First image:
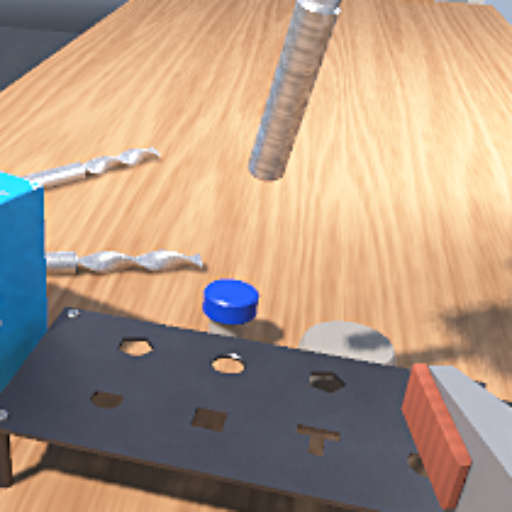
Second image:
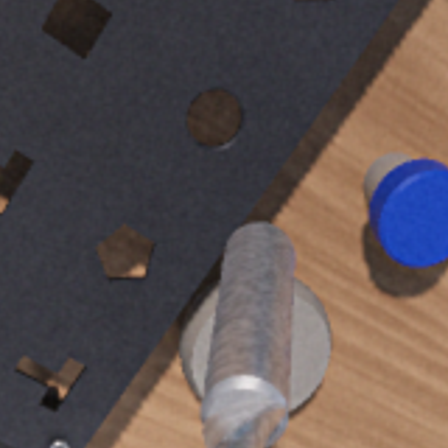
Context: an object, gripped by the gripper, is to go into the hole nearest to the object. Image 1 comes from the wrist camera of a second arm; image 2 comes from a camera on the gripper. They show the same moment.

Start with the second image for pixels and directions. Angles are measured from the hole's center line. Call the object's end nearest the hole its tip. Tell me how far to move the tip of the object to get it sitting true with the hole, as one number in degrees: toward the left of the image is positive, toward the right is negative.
15°
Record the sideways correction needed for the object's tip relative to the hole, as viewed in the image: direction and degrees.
Left, 15°
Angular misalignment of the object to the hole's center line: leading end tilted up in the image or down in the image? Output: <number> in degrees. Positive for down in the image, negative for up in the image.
-2
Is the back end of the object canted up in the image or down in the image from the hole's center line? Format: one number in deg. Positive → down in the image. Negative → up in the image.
2
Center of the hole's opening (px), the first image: (228, 363)
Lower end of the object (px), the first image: (264, 172)
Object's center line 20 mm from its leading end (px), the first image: (283, 114)
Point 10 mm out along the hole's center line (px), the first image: (231, 340)
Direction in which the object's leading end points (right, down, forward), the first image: [-0.16, 0.66, 0.73]
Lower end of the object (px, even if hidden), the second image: (260, 253)
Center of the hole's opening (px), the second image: (215, 120)
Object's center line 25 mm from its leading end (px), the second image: (253, 322)
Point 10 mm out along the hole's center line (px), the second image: (224, 133)
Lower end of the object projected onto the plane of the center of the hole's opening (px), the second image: (182, 122)
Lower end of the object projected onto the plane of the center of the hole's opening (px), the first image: (237, 373)
